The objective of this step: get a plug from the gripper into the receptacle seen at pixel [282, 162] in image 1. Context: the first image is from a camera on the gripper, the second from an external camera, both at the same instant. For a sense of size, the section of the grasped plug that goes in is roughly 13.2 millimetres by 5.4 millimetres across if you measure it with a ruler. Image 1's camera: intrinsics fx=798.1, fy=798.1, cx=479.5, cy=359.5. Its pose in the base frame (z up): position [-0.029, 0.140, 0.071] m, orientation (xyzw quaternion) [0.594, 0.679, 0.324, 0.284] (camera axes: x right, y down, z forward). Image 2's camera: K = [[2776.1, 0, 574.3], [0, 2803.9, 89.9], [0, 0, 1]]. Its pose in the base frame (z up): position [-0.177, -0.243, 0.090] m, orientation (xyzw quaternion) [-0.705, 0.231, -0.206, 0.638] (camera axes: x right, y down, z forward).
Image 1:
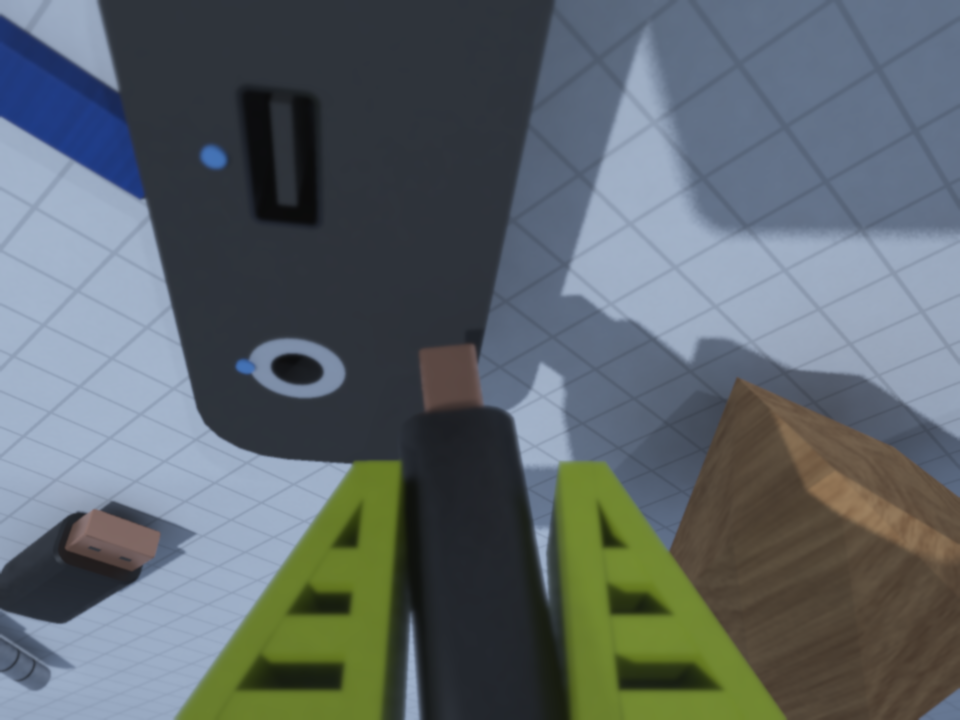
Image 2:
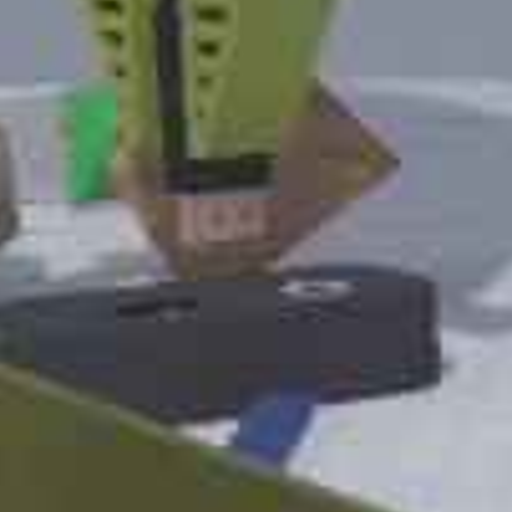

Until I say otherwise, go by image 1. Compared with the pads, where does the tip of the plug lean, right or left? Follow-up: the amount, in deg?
7° left

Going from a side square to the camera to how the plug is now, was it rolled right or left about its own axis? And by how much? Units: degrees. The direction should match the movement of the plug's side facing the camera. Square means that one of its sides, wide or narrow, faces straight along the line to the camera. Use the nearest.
3° right

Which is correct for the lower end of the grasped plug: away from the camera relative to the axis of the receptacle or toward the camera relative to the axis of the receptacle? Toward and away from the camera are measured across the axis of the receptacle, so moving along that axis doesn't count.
away

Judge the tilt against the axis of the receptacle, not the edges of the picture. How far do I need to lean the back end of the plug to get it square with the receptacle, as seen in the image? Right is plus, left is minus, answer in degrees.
-7°

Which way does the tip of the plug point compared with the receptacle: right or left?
Left

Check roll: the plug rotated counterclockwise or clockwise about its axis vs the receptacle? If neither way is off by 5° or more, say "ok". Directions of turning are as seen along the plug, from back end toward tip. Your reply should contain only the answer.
counterclockwise

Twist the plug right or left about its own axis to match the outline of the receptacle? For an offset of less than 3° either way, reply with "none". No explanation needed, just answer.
right

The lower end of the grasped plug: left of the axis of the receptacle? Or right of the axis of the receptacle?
right
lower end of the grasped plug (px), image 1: (448, 384)
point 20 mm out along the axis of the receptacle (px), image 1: (237, 343)
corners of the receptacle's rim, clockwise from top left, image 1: (240, 88), (314, 96), (318, 226), (255, 219)
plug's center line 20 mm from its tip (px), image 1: (472, 568)
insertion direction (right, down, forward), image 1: [0.00, -0.78, 0.63]
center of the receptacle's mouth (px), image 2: (154, 308)
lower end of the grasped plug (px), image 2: (223, 241)
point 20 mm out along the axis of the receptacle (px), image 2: (151, 175)
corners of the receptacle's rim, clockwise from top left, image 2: (105, 310), (185, 300), (203, 306), (122, 315)
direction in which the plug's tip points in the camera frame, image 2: [0.08, 1.00, -0.01]
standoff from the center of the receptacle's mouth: 6.1 mm
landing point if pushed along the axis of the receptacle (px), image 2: (224, 279)
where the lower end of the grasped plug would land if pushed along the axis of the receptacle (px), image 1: (450, 339)

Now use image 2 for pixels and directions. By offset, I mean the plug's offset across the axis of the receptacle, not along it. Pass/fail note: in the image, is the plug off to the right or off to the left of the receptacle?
Off to the right

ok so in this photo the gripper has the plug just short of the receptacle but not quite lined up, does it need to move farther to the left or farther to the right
farther to the left
